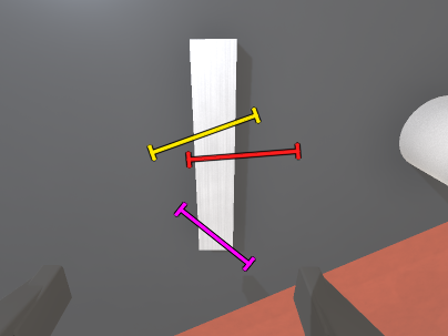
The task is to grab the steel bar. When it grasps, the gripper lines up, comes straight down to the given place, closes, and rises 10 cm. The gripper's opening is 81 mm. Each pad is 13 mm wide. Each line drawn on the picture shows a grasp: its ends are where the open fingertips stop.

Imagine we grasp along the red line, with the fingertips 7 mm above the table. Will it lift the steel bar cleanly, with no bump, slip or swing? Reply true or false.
true
